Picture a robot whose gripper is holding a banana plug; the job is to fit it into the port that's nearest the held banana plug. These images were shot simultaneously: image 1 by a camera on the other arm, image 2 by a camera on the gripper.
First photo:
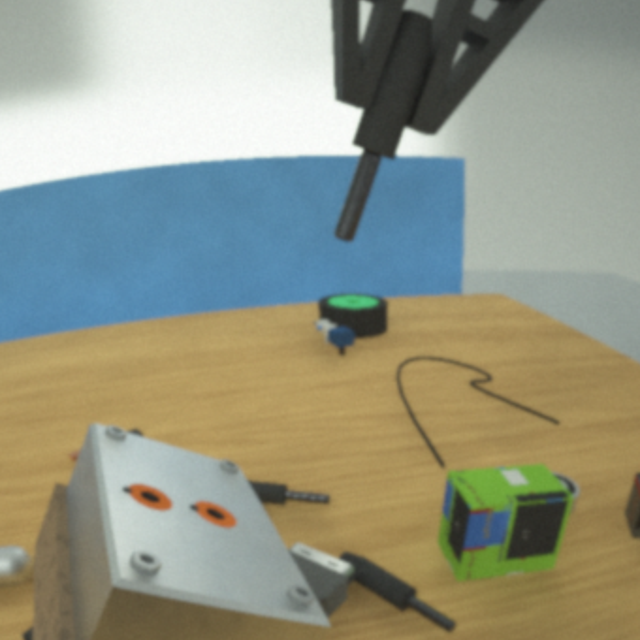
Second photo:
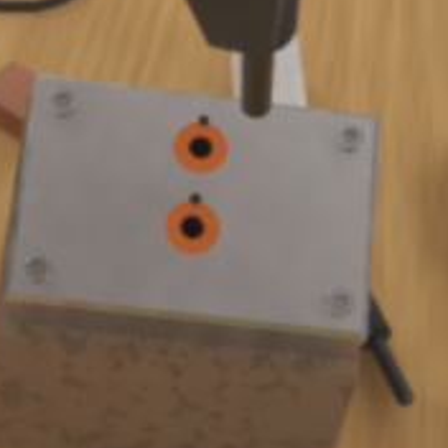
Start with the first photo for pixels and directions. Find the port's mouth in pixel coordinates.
x=215, y=514
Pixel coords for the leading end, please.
x=342, y=239
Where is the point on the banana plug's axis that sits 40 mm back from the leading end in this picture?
x=407, y=47
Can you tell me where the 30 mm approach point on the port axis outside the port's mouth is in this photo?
x=278, y=384
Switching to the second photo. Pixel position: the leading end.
x=255, y=107
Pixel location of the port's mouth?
x=192, y=227
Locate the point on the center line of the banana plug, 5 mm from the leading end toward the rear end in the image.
x=256, y=85
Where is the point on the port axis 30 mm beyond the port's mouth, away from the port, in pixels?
x=208, y=173
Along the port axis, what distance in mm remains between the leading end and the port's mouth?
60.4 mm
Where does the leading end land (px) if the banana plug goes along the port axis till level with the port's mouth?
x=210, y=233
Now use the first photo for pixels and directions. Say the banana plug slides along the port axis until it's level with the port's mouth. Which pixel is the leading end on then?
x=214, y=506
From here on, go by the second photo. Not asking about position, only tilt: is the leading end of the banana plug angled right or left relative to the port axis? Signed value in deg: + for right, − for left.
9
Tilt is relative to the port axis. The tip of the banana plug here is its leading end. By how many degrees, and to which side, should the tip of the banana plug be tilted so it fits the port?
9° to the left
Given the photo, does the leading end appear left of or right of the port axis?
Right
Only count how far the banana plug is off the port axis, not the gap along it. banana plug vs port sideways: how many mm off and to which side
3.3 mm, right
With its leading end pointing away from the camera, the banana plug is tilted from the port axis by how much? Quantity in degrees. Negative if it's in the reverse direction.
-8
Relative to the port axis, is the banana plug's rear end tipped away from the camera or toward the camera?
Away
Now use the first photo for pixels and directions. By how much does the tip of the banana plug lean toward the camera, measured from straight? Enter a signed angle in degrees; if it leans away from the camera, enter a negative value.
-10°
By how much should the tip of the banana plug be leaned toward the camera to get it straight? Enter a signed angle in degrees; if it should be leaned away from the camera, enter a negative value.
10°
